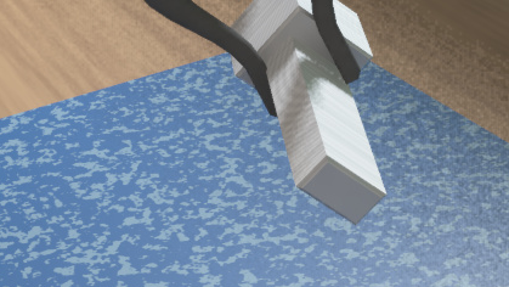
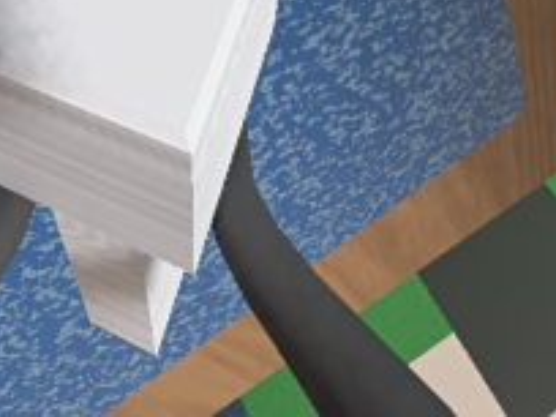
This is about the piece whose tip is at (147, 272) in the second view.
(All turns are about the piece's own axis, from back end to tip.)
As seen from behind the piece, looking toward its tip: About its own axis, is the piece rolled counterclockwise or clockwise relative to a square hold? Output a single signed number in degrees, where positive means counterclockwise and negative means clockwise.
-22.5
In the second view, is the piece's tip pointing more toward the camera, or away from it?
away
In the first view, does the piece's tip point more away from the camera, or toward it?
toward
